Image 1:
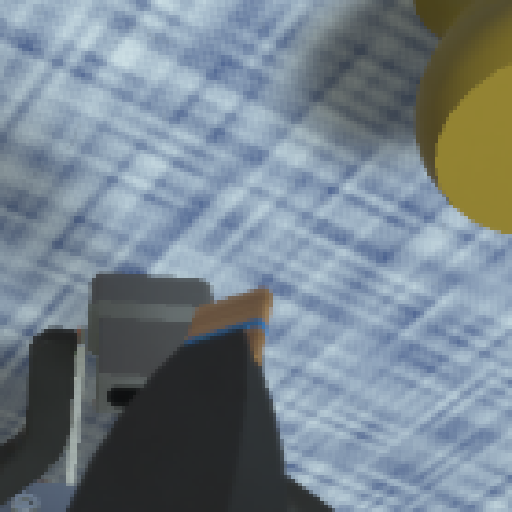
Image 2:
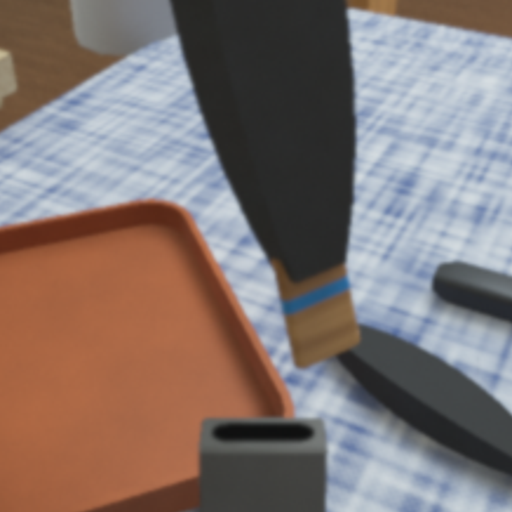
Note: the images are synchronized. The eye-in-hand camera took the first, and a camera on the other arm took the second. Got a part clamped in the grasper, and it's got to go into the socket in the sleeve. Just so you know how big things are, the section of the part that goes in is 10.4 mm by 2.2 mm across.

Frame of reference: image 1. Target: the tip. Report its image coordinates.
(233, 303)
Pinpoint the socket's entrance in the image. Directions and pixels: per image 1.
(152, 398)
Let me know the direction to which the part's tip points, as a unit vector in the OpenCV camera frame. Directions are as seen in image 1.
[0.18, -0.36, 0.92]
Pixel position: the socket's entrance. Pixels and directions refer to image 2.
(263, 432)
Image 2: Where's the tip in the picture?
(327, 353)
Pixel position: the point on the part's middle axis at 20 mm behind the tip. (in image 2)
(299, 212)
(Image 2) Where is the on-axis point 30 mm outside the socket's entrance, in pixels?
(262, 180)
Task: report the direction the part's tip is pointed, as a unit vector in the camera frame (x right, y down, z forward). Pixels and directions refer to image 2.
[0.20, 0.94, 0.27]
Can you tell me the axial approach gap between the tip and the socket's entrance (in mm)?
0.9
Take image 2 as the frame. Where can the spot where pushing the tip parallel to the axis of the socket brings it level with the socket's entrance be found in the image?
(327, 360)
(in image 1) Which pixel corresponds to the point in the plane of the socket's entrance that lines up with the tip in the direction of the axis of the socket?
(233, 299)
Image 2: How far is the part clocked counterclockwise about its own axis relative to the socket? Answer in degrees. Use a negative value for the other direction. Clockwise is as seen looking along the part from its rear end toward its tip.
30
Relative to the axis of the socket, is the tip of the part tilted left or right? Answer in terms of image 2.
right
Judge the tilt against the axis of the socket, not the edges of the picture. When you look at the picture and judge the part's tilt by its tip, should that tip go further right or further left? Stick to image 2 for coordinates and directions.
The tip should go further left.
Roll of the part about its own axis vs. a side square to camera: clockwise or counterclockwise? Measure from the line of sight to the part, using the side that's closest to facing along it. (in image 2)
counterclockwise
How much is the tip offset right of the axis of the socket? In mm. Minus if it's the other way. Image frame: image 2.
7.8
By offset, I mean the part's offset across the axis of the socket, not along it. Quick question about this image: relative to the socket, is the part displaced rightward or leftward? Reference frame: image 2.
It's displaced rightward.
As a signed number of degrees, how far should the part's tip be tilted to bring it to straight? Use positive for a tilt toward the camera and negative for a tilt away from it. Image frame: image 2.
-2°
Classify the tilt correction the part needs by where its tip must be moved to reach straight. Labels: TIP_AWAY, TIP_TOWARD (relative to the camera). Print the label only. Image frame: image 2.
TIP_AWAY
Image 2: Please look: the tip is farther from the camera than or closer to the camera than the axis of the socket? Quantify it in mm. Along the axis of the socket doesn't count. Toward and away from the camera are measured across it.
16.3 mm farther
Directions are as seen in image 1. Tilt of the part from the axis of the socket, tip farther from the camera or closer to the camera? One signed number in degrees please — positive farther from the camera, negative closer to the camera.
5
